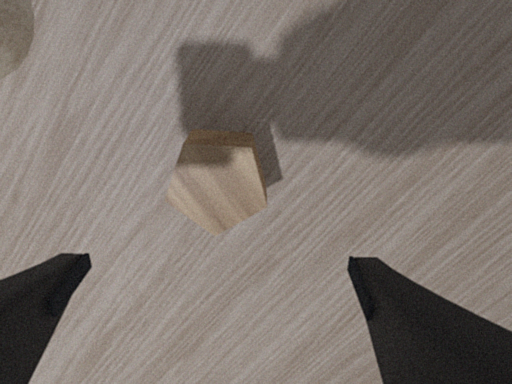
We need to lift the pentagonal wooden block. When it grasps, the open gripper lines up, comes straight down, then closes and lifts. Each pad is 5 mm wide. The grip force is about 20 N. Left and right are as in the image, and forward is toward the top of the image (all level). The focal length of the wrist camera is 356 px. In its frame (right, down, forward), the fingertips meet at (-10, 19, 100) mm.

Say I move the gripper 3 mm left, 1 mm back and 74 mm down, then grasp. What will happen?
It's held firmly, and lifts cleanly.

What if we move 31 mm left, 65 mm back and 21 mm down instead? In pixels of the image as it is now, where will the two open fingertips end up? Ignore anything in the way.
(66, 363) and (242, 365)

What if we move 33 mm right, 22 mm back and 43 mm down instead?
(224, 242) and (397, 244)

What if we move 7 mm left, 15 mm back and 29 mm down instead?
(112, 248) and (305, 250)

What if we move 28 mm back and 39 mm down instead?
(144, 260) and (319, 263)
